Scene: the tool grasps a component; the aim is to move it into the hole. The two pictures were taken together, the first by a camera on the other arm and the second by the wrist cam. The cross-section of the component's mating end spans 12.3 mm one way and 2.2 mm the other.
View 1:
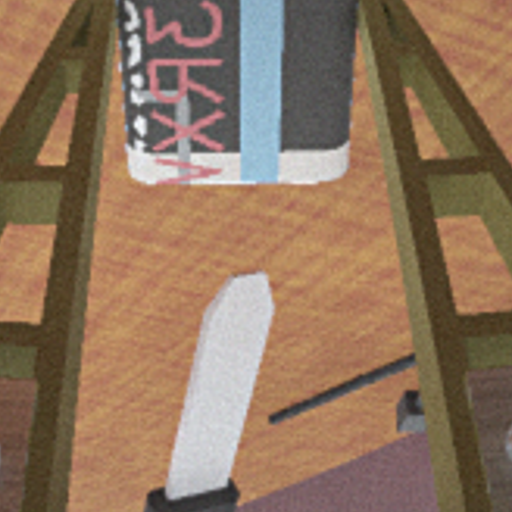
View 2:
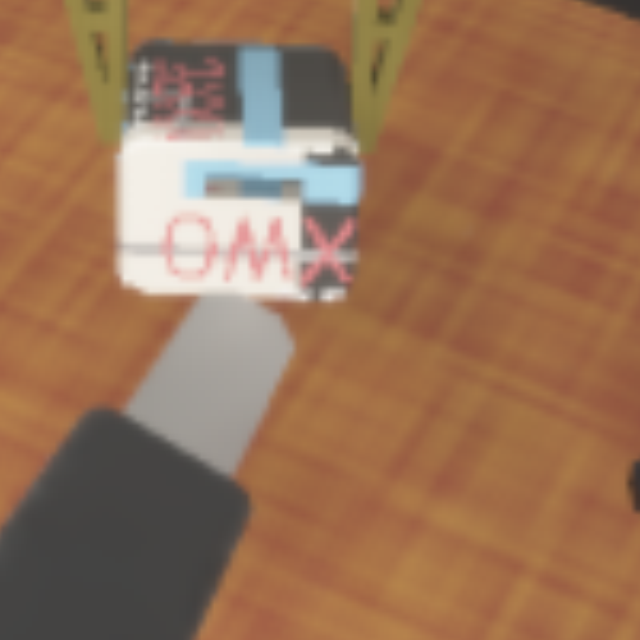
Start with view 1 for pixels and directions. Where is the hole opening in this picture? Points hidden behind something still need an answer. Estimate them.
(250, 160)

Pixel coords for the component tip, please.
(248, 273)

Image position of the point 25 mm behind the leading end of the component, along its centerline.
(222, 382)

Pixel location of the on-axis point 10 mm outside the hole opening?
(250, 210)

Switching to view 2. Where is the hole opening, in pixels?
(254, 188)

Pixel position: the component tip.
(255, 307)

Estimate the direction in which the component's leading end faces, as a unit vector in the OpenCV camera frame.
[0.32, -0.43, 0.84]

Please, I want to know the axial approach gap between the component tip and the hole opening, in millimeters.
27 mm

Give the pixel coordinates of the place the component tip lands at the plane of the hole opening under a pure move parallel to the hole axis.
(252, 213)

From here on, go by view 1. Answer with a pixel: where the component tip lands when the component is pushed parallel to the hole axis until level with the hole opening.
(249, 145)

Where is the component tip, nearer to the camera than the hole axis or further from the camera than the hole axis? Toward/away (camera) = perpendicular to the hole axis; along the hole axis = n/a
Further

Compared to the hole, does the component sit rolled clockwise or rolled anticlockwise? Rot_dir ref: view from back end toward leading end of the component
Clockwise

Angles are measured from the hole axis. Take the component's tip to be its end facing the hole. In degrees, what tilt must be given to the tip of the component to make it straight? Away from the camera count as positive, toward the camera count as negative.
-10°

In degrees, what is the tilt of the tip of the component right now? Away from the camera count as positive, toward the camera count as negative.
+10°

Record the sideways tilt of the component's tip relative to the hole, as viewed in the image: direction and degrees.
Right, 10°
